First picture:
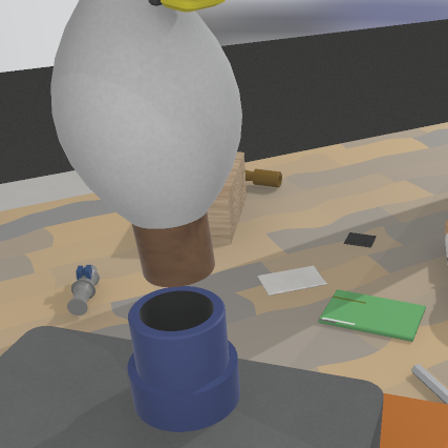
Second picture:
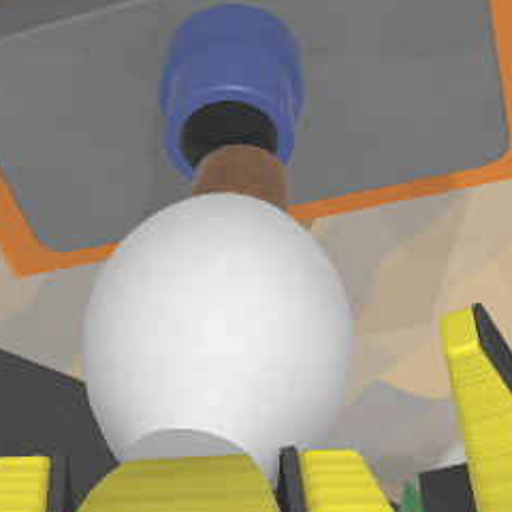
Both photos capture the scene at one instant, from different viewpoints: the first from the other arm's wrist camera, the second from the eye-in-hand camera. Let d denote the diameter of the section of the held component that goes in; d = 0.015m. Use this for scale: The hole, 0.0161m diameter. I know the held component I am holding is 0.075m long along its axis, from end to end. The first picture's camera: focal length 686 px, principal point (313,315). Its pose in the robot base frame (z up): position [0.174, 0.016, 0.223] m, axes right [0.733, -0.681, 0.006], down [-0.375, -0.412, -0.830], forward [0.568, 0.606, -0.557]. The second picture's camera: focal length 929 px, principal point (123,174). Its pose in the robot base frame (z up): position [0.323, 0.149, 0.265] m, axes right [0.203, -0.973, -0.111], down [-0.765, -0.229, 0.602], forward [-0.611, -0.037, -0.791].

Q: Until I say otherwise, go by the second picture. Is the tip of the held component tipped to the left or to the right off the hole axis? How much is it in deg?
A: 5° right

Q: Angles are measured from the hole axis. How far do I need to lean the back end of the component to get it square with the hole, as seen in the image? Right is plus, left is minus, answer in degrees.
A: 5°
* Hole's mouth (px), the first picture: (176,310)
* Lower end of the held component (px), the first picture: (179,270)
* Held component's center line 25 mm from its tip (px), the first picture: (157,153)
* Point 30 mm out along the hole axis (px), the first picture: (160,180)
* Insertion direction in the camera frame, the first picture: [-0.01, 0.83, 0.56]
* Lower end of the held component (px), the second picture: (242,182)
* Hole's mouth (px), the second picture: (228,142)
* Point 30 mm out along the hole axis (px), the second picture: (224,267)
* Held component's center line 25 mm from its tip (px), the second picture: (223,295)
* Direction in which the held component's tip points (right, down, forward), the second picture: [0.20, -0.59, 0.78]
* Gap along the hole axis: 11 mm
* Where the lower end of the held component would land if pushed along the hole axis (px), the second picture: (243,142)
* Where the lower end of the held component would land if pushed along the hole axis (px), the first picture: (184,313)
